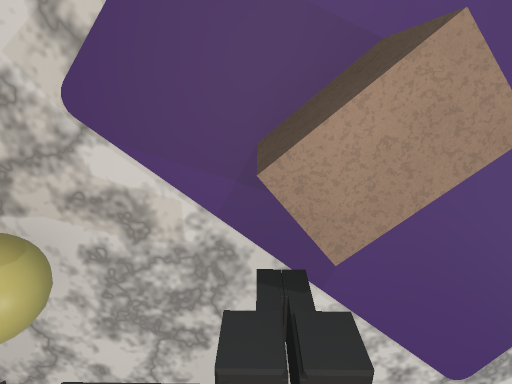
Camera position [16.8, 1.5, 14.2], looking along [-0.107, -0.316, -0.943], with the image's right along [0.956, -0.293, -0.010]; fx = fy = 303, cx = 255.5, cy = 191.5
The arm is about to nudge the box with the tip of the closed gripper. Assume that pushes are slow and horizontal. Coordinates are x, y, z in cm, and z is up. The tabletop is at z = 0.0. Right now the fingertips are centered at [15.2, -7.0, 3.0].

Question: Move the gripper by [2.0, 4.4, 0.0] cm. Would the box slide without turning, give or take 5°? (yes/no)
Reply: no

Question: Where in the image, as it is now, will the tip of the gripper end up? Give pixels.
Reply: [299, 186]

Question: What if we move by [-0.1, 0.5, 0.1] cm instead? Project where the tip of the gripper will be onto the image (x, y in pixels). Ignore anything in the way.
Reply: [275, 284]

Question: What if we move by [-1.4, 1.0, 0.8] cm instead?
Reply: [242, 291]
